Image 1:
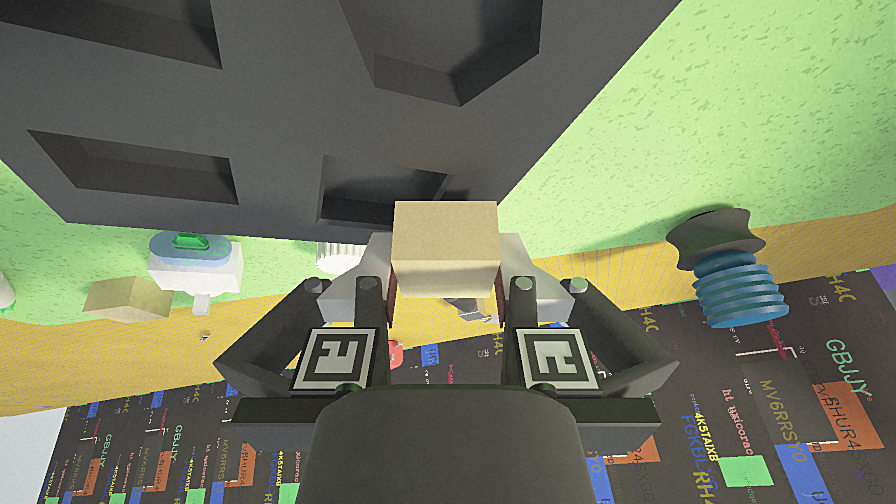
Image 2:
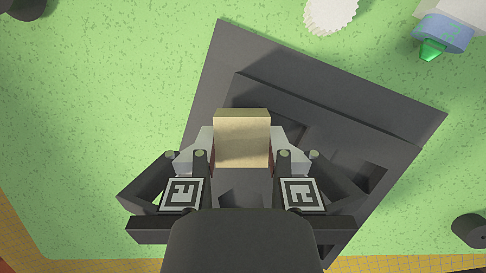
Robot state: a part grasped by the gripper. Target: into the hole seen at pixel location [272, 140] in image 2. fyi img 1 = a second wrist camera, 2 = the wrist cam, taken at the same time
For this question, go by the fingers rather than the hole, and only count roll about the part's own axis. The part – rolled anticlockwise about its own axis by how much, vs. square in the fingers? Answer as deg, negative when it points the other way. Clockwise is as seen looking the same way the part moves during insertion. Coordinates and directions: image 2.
0

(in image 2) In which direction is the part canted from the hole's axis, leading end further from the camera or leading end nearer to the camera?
Nearer

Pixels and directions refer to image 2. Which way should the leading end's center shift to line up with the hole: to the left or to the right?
Right

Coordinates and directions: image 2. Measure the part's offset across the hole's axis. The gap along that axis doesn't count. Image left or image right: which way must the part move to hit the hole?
Image right

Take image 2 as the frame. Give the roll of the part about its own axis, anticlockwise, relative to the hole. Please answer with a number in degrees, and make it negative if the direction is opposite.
+21

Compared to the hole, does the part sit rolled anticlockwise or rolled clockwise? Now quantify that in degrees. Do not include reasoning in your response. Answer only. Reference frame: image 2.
Anticlockwise, 21°

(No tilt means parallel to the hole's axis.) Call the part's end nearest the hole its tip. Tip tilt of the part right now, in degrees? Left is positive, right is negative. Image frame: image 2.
+5°

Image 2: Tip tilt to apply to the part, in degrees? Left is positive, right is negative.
-5°

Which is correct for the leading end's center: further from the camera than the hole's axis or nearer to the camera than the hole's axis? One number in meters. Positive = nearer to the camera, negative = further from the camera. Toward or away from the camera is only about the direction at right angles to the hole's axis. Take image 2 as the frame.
+0.0080

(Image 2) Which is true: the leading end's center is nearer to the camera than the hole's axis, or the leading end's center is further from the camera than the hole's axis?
Nearer

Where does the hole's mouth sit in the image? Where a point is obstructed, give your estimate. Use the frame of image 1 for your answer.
(379, 201)

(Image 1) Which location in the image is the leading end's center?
(445, 226)

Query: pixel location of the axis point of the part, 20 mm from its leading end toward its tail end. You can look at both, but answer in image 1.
(445, 281)

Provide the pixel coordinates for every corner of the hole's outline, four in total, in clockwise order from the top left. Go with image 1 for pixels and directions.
(328, 158), (448, 177), (415, 231), (320, 222)

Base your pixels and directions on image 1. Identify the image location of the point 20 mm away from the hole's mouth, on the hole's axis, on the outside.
(381, 257)

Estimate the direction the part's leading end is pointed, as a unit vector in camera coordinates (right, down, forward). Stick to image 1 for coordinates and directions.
[0.00, -0.89, 0.45]

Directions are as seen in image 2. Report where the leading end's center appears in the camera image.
(241, 131)

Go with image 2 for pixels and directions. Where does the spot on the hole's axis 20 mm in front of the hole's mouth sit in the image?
(274, 152)

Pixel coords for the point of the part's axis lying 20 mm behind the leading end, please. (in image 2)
(241, 143)

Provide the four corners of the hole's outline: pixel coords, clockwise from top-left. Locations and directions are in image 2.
(259, 108), (307, 127), (285, 170), (240, 152)

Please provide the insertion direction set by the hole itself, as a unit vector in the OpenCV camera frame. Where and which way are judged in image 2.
[0.09, -0.33, 0.94]

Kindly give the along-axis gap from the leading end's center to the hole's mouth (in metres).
0.0068 m

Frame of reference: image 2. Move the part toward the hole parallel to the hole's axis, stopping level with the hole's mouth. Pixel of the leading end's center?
(242, 128)

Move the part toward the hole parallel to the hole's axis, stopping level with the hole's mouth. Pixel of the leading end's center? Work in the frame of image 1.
(444, 209)

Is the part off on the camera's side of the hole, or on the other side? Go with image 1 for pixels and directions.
the other side
